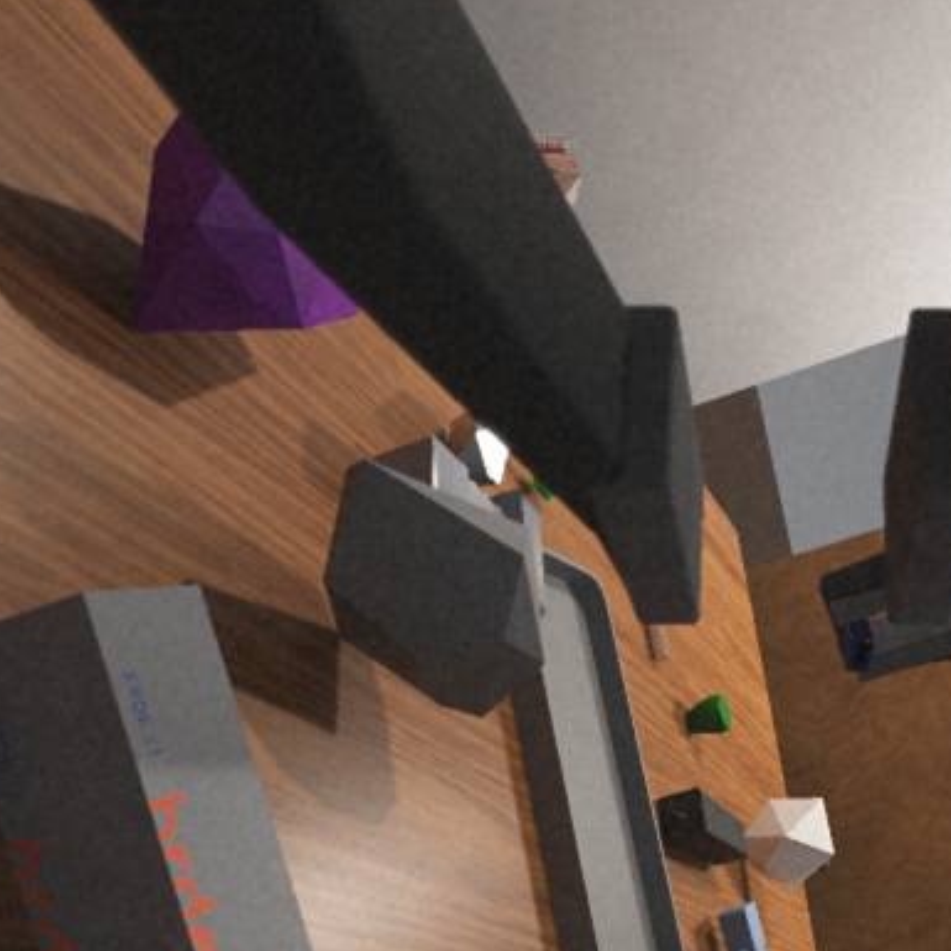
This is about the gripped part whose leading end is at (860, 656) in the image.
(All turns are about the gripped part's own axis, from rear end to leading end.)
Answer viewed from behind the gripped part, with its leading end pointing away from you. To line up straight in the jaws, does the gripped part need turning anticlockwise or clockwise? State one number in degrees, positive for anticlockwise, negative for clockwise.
-27
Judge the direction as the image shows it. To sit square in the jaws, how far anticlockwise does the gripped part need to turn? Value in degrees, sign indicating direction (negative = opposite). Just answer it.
27
